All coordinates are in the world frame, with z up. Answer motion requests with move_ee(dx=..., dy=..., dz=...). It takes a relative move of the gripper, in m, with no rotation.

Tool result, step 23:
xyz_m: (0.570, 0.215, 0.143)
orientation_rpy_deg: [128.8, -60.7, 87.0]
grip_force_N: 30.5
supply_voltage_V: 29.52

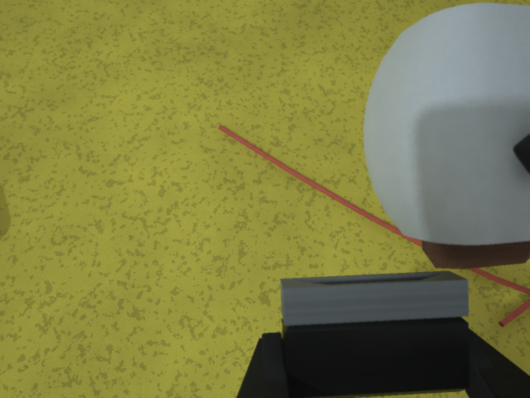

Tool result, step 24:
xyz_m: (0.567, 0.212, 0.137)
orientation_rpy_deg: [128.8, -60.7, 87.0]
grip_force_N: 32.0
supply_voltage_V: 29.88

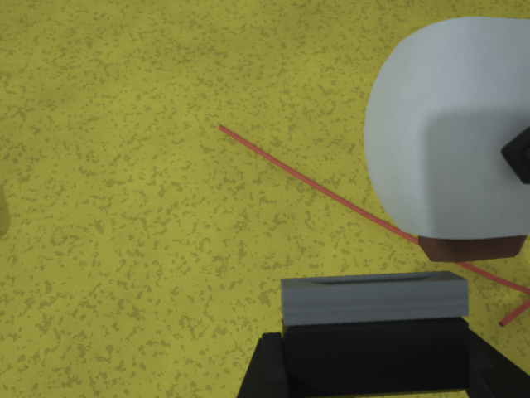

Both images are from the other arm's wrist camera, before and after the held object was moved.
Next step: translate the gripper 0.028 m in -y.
move_ee(dx=0.000, dy=-0.028, dz=0.000)

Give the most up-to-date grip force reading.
32.0 N
